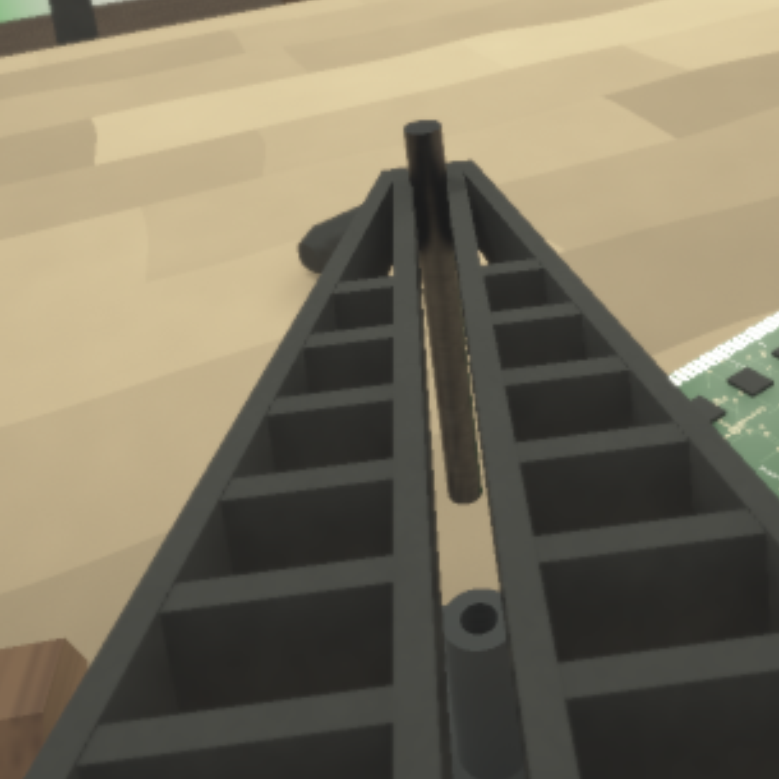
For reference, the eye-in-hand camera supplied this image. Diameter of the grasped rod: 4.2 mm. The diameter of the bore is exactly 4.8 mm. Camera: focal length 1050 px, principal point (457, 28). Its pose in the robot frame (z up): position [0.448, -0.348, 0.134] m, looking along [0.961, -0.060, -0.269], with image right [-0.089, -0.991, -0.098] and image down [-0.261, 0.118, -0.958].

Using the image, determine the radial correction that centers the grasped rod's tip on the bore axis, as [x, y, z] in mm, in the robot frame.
[0.2, 0.1, 0.0]
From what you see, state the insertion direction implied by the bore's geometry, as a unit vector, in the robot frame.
[0.00, 0.00, -1.00]
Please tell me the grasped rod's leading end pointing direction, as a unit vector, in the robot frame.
[0.00, 0.00, -1.00]
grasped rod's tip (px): (465, 492)
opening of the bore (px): (479, 618)
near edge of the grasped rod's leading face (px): (466, 504)
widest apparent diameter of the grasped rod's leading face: 35 px
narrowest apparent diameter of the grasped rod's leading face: 24 px
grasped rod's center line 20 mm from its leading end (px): (447, 344)
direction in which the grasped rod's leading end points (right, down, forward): [0.10, 0.96, 0.27]
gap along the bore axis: 19 mm
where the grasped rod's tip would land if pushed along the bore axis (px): (479, 619)
